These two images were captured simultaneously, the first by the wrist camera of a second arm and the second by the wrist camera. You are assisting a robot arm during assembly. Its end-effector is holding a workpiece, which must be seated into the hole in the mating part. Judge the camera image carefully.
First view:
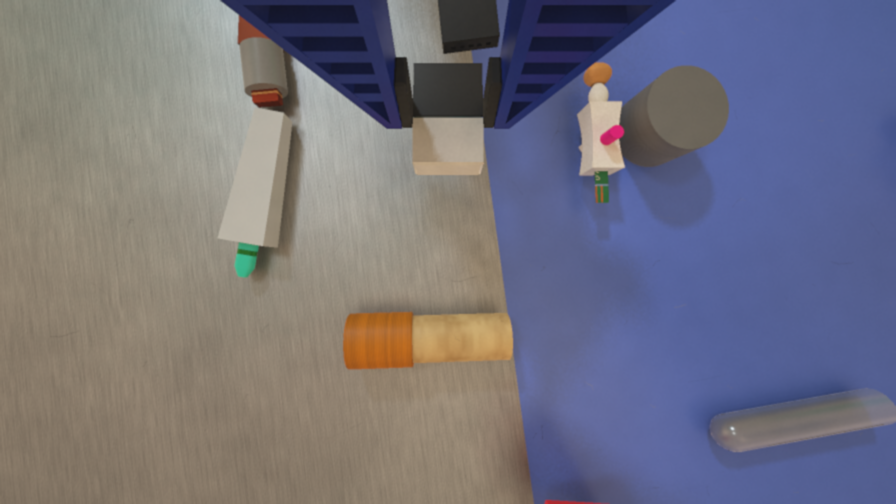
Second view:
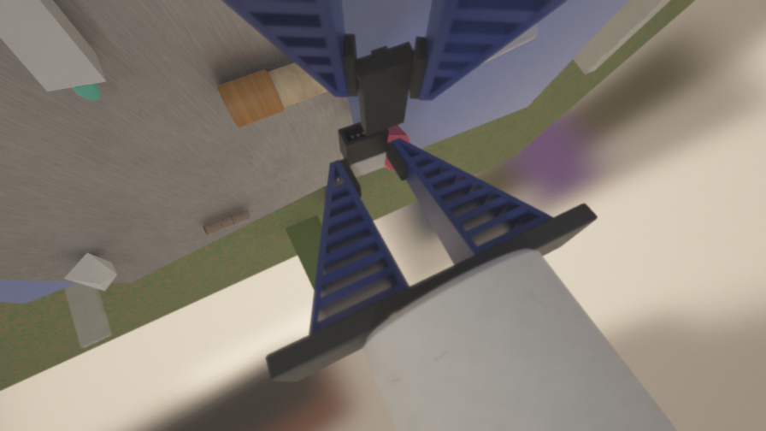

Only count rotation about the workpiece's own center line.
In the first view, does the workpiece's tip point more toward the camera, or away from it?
toward
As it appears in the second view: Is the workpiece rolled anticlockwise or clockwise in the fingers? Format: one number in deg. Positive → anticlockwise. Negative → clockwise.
24
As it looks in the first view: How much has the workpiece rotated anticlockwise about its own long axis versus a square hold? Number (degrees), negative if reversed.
-24
